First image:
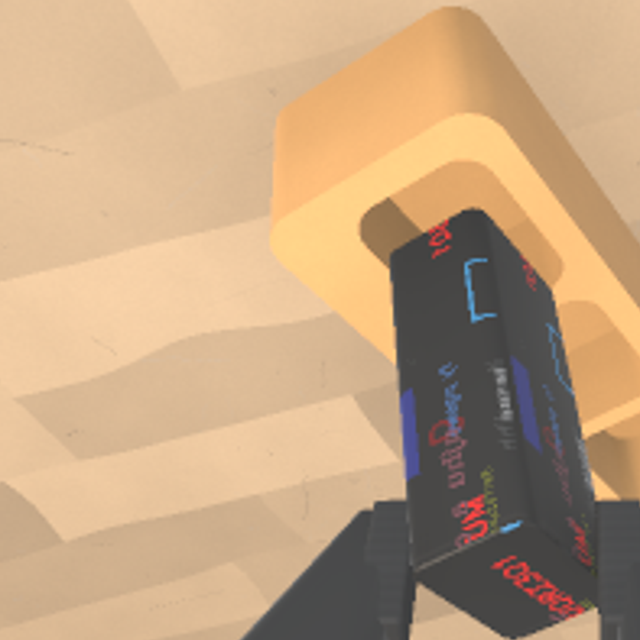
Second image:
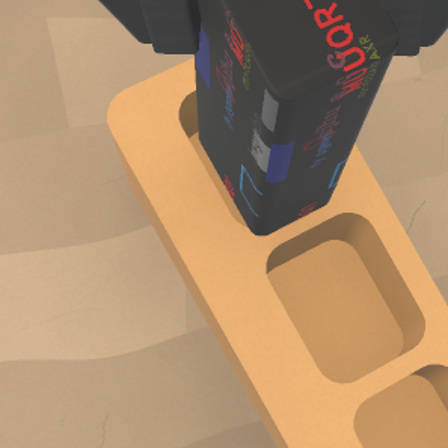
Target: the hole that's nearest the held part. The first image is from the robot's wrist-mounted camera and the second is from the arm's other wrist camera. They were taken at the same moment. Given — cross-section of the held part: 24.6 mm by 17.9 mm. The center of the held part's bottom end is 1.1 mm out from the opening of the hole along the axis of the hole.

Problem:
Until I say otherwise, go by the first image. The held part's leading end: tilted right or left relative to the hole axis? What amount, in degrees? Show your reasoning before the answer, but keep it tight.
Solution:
Leading end at (473, 277)
50 mm back along its center line: (510, 528)
If it were straight, that would be at (505, 529)
The difference has a component of 4.4 px right
At about 7.51 px/mm, that's 4.4 / 7.51 = 0.6 mm
Its tail end leans asin(0.6 / 50) = 1° that way, so its leading end points left
=> Left, 1 degree

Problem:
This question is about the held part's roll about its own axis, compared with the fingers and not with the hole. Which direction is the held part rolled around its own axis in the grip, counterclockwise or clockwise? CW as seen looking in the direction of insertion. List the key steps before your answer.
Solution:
Across its leading end, its midline runs from (428, 302) to (520, 251)
Square in the fingers, that would run from (418, 282) to (528, 272)
So it's rolled about 30° counterclockwise
=> Counterclockwise

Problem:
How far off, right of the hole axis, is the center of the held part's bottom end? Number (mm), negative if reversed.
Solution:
+0.9

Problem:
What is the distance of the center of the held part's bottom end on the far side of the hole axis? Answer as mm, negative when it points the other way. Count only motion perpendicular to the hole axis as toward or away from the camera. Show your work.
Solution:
The first image: leading end at (473, 277), hole at (464, 250)
The second image: leading end at (265, 166), hole at (260, 144)
Let g be the gap along the axis, d the offset away from the first image's camera, and s the offset to the right in the first image
s ≈ 0.9 mm
In the first image it looks 4.3 mm out along the axis: 0.65 g + 0.76 d = 4.3
In the second image it looks -3.8 mm out along the axis: 0.38 g - 0.92 d + 0.11 s = -3.8
Solving: g = 1.1 mm, d = 4.7 mm
=> +4.7

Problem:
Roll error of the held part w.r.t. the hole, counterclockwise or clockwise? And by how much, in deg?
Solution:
0 degrees
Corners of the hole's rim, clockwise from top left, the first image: (343, 223), (473, 146), (575, 275), (457, 337)
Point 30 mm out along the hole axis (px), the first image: (481, 389)
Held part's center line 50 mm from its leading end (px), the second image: (288, 27)
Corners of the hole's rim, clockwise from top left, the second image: (168, 103), (274, 53), (349, 185), (245, 238)
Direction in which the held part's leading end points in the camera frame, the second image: [-0.15, 0.10, 0.98]
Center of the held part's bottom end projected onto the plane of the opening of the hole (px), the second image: (264, 168)
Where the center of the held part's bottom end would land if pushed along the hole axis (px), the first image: (473, 272)

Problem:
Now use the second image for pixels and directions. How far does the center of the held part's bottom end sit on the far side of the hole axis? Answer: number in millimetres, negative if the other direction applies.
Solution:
-4.6
